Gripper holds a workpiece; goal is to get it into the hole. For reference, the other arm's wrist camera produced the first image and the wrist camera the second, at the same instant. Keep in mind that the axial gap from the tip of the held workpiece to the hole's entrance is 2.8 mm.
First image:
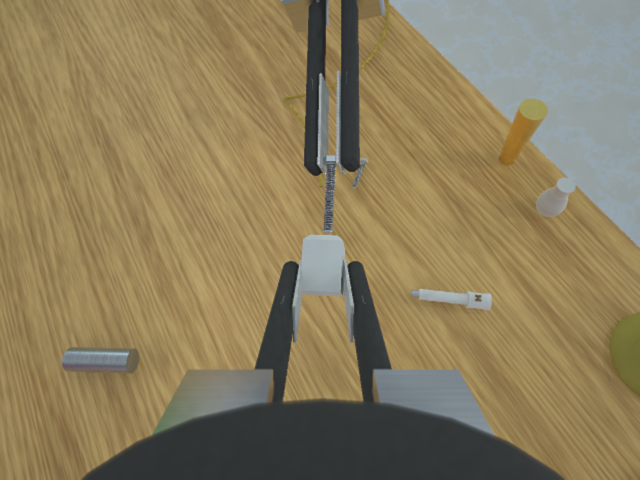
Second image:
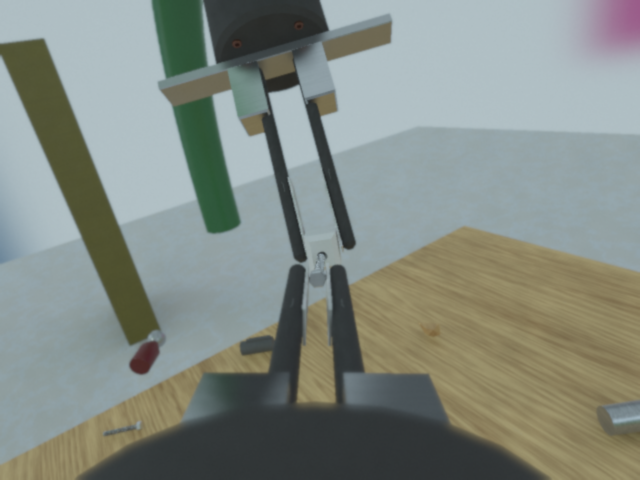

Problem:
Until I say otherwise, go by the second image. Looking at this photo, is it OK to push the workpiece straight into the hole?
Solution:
Yes. It's lined up and straight, so guide it straight in.
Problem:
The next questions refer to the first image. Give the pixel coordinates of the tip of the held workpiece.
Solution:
(327, 232)
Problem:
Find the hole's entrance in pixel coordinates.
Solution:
(326, 239)
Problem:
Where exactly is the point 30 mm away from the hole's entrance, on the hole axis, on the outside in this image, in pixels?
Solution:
(330, 167)
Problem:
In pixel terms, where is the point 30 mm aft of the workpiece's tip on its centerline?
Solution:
(331, 160)
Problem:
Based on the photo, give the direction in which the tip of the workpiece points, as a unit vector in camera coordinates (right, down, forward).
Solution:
[-0.05, 0.97, -0.22]
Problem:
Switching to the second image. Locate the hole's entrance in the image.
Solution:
(322, 256)
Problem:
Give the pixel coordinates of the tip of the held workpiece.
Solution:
(321, 257)
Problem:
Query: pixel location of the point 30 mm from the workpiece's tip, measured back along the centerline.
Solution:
(317, 278)
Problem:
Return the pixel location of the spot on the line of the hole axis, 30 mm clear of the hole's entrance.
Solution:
(318, 276)
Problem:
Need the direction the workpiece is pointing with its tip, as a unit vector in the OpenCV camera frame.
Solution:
[0.04, -0.21, 0.98]
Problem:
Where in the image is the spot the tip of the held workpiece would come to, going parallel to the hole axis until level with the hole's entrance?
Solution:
(321, 256)
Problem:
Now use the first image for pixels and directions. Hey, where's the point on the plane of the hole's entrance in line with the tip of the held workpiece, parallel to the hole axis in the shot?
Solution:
(327, 239)
